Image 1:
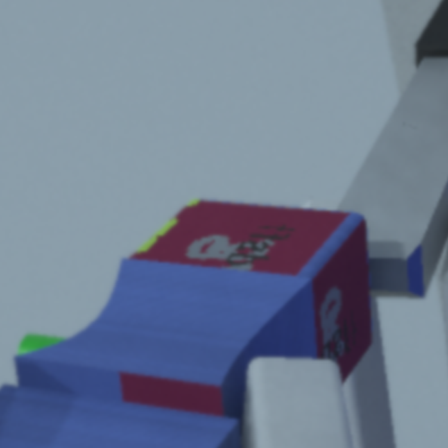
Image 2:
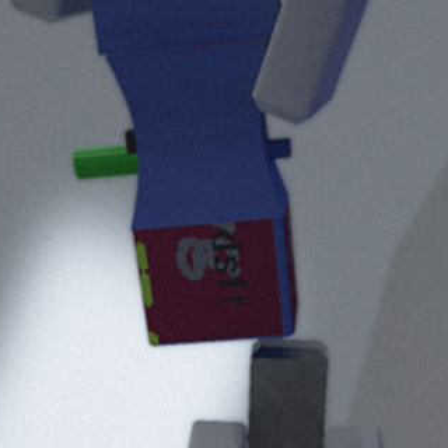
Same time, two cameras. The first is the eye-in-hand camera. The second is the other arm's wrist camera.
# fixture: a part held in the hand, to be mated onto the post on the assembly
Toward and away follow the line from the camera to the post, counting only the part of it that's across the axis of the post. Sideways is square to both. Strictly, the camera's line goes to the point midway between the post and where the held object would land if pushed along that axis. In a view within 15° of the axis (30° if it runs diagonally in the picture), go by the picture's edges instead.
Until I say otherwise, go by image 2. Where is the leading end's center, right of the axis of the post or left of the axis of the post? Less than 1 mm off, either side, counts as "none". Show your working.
Leading end at (226, 324), post at (290, 342)
Gap along the axis ≈ 1.7 mm
Pushed straight on, it lands at (226, 337)
Its miss has a component of 63.7 px left
Scale that way ≈ 8.22 px/mm
Offset = 63.7 / 8.22 = 7.7 mm
So: Left
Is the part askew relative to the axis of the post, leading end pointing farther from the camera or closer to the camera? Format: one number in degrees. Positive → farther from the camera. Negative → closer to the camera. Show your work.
If it were straight, the part would be seen about 73° from end-on
It's seen about 72° from end-on
Its rear end leans 73 - 72 = 1° closer to the camera, so its leading end points farther from the camera
So: 1
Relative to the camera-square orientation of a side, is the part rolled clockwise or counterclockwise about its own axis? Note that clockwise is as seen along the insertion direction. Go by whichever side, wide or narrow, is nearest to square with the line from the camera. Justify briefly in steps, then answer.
Across its leading end, its midline runs from (156, 330) to (297, 319)
Square to the camera, that would run from (155, 333) to (297, 316)
So it's rolled about 8° clockwise
So: Clockwise
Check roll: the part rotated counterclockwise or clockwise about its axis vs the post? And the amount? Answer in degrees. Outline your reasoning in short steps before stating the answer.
Across its leading end, its midline runs from (156, 330) to (297, 319)
Matched to the post, that would run from (156, 330) to (297, 318)
So it's rolled about 2° clockwise
So: 2 degrees clockwise
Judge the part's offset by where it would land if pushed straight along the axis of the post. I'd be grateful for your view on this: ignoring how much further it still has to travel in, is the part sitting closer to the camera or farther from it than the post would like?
farther
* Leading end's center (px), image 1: (280, 271)
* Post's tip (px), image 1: (368, 274)
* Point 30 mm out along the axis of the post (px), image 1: (291, 434)
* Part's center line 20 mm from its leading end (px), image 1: (191, 371)
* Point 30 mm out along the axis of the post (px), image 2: (301, 86)
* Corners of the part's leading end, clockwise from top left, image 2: (165, 313), (299, 303), (295, 337), (147, 348)
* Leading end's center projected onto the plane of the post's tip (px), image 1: (284, 264)
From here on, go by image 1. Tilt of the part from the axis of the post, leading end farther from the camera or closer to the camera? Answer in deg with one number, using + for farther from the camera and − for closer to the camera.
-5
